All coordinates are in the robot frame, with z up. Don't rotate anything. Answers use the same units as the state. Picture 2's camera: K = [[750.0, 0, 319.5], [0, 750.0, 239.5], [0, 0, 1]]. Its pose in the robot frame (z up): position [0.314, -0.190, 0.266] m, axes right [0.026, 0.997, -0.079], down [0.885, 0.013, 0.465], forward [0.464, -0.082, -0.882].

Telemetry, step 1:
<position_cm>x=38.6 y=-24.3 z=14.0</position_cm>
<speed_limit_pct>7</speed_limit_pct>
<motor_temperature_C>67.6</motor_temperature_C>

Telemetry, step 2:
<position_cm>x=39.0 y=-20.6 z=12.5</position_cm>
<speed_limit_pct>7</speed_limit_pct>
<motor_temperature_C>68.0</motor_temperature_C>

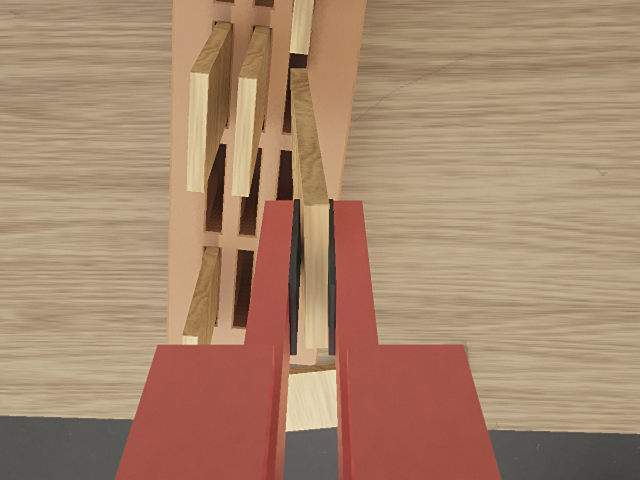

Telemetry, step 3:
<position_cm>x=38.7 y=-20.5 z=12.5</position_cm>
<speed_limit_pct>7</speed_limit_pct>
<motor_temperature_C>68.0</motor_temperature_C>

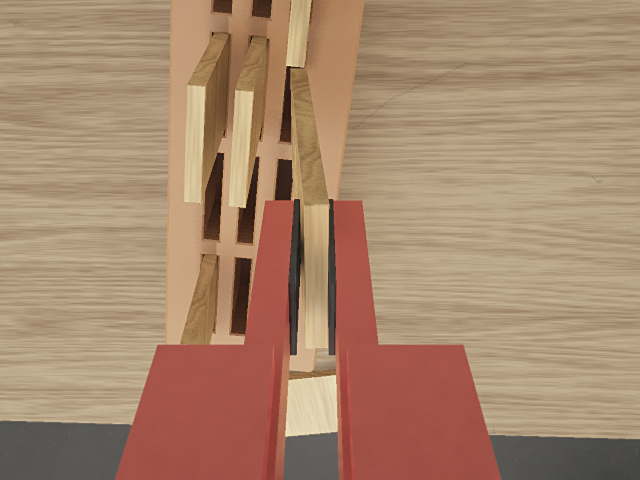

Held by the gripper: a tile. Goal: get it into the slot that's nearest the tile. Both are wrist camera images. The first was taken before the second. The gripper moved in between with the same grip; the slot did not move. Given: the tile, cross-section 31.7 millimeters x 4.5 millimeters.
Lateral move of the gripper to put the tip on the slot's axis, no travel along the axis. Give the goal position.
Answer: x=38.6 y=-20.8 z=12.5
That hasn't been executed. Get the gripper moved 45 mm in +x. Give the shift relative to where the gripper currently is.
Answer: x=4.5 y=0.0 z=0.0
